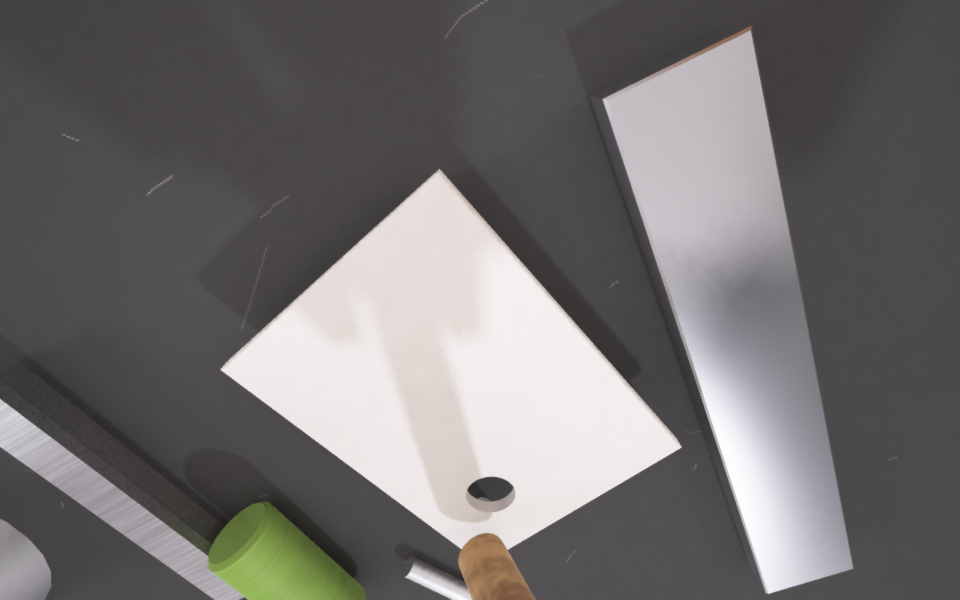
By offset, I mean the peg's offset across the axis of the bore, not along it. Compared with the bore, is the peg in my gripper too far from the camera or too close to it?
It's too far from the camera.
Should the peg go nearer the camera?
Yes
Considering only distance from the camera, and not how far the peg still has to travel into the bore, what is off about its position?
It is too far from the camera
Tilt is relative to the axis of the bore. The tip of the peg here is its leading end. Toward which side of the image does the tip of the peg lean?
Left
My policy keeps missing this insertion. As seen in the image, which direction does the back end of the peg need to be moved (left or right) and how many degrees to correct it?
Left, 17 degrees
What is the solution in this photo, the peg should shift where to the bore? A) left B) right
B
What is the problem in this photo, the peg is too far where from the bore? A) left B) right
A
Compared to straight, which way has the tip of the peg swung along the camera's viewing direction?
Away from the camera
